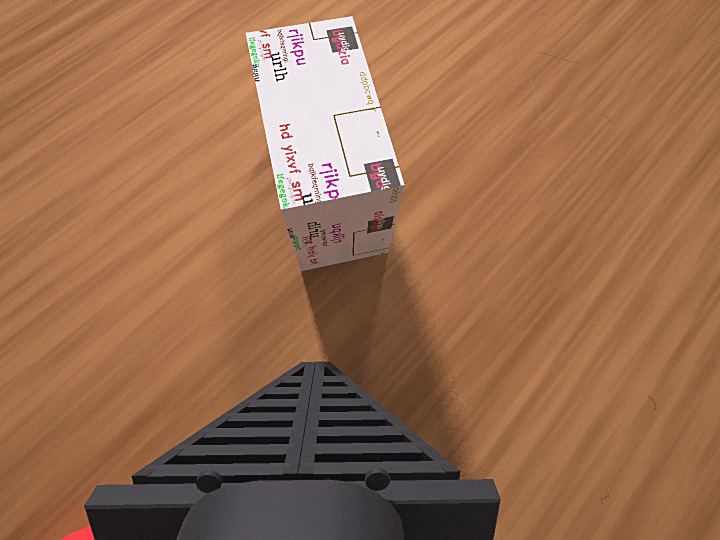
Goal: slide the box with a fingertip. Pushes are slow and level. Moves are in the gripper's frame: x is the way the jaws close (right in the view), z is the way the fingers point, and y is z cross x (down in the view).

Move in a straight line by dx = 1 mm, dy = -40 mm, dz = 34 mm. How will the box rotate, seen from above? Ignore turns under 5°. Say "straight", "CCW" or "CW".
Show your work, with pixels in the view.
The push goes from [315, 367] to [321, 227].
In the view, it goes mostly up.
The center of mass is at [324, 154]. Projected to the push's height, it's at [325, 165].
The push's line passes through the center of mass.
Pushing up, through the center of mass, slides it with almost no turn.
Answer: straight
